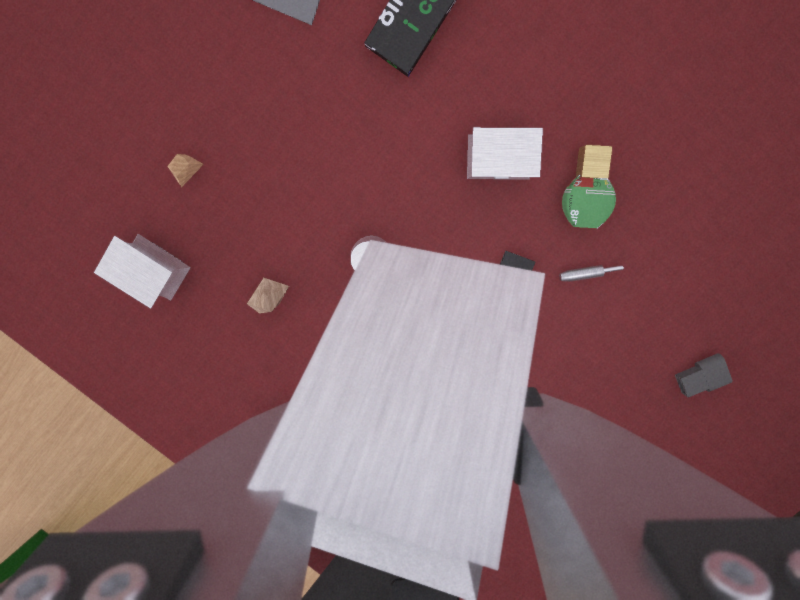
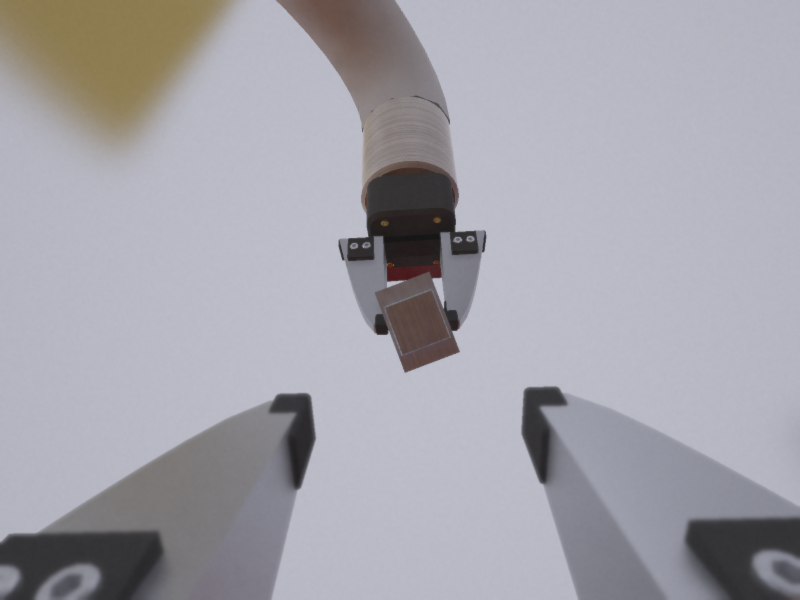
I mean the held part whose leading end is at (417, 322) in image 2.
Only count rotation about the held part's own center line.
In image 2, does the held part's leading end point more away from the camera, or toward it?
Toward
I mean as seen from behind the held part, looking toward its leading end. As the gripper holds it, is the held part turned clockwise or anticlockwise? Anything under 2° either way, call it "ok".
Clockwise
